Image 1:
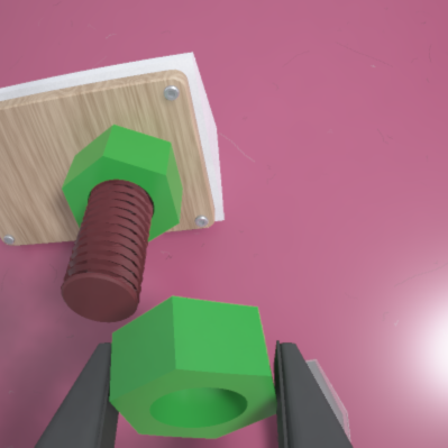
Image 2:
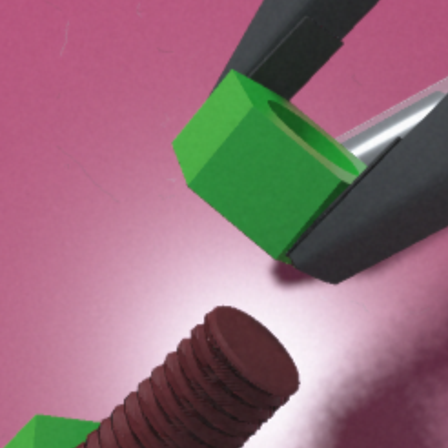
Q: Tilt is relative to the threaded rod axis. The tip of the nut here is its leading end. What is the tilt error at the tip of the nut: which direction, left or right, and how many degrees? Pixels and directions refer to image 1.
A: Left, 6°
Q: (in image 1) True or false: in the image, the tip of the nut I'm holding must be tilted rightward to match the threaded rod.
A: True
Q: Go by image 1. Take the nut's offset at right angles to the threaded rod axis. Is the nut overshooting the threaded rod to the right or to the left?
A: right
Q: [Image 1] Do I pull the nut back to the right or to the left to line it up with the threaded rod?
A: left
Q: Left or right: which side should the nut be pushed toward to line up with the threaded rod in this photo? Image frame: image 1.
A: left
